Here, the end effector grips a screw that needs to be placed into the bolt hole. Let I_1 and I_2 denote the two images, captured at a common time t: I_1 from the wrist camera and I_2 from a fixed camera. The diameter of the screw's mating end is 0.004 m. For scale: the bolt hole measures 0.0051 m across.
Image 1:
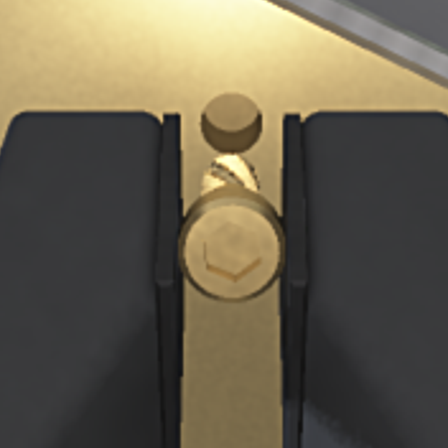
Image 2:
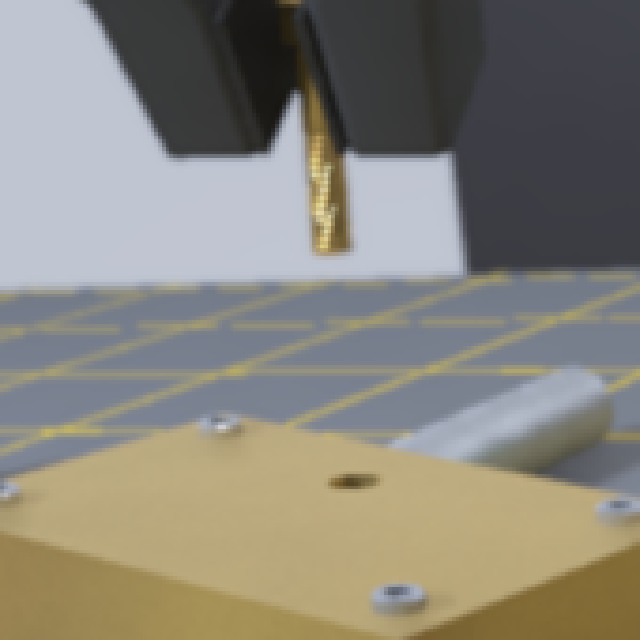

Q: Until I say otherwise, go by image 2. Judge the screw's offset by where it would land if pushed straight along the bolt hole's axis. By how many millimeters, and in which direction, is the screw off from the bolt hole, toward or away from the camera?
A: 0.9 mm toward the camera
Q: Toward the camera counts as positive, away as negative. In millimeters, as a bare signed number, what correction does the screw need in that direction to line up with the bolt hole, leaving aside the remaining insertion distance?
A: -0.9
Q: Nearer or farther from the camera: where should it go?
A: farther
